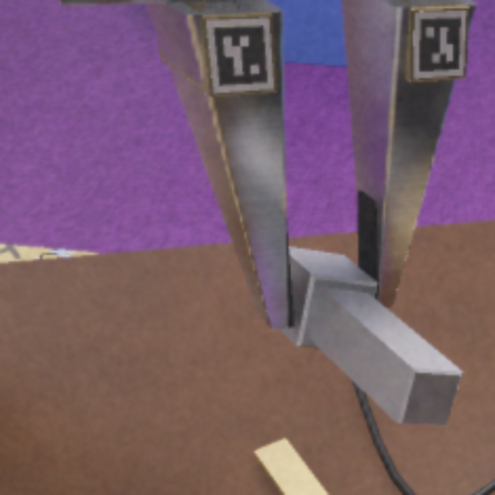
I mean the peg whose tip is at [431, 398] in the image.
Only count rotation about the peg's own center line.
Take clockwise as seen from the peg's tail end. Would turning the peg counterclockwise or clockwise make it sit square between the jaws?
Clockwise
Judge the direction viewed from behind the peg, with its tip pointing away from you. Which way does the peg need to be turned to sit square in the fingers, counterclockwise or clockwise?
Clockwise
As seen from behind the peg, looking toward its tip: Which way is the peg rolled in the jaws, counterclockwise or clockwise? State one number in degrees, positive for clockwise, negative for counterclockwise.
-16
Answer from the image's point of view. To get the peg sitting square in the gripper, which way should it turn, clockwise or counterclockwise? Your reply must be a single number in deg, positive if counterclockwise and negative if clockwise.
16
